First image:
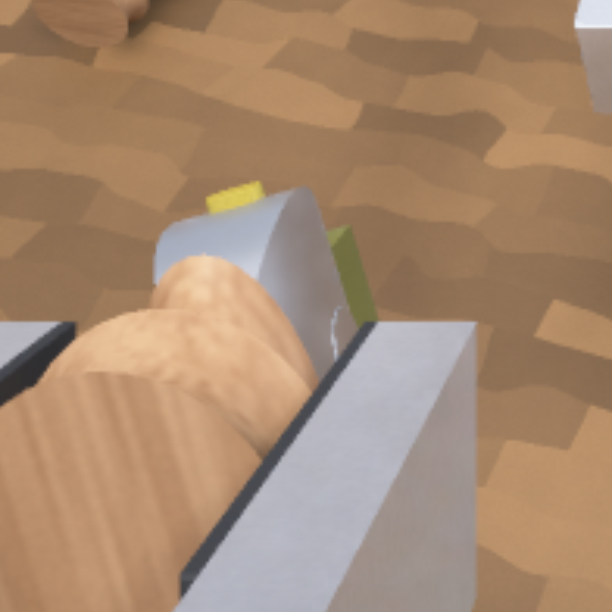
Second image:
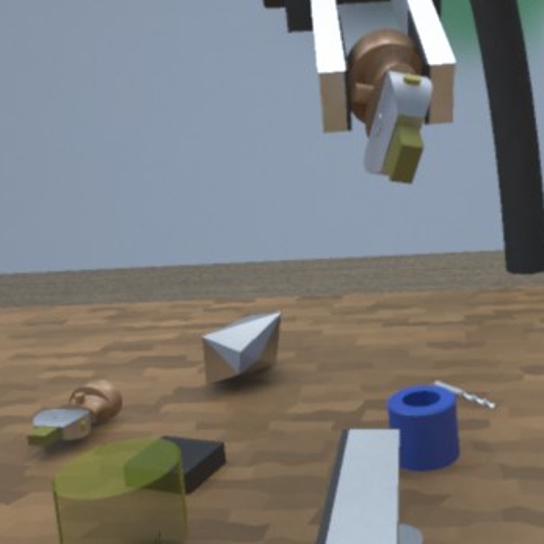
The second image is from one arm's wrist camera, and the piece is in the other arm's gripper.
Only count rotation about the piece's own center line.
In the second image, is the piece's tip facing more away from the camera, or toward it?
toward
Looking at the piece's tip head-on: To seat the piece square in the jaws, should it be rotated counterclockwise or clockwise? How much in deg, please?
16 degrees counterclockwise
